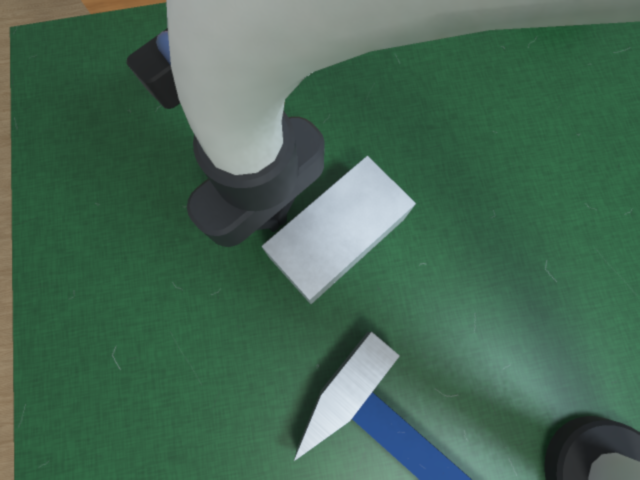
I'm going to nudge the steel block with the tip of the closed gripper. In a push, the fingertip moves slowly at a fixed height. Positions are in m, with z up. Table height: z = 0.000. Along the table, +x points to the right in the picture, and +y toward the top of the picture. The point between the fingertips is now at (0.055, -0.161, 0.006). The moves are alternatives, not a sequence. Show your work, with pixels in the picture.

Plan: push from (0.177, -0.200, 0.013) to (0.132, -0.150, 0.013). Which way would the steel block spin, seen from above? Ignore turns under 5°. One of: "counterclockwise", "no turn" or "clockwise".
Center of mass: (338, 232)
Path: (408, 259) to (357, 207)
Looking along the push, its line passes 0.032 m right of the center of mass.
Pushing on the right turns it counterclockwise.
Answer: counterclockwise

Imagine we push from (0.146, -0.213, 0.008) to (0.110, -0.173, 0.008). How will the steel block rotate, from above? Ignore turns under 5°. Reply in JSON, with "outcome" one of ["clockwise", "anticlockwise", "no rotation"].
Center of mass: (338, 232)
Path: (374, 275) to (334, 232)
The line of the push goes through the center of mass.
That leaves almost no lever to turn it.
Answer: {"outcome": "no rotation"}

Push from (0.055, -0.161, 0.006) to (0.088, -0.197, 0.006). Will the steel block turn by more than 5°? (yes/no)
Center of mass: (338, 232)
Path: (275, 221) to (310, 258)
Looking along the push, its line passes 0.033 m right of the center of mass.
Pushing on the right turns it counterclockwise.
Answer: yes

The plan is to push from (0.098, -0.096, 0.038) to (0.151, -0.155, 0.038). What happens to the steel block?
Center of mass: (338, 232)
Path: (320, 141) to (382, 203)
Looking along the push, its line passes 0.043 m left of the center of mass.
Pushing on the left turns it clockwise.
Answer: It slides, and turns clockwise by about 30° (seen from above).

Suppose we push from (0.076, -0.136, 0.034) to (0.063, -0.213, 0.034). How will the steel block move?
Center of mass: (338, 232)
Path: (296, 184) to (279, 271)
Looking along the push, its line passes 0.043 m right of the center of mass.
Pushing on the right turns it counterclockwise.
Answer: It slides, and turns counterclockwise by about 20° (seen from above).
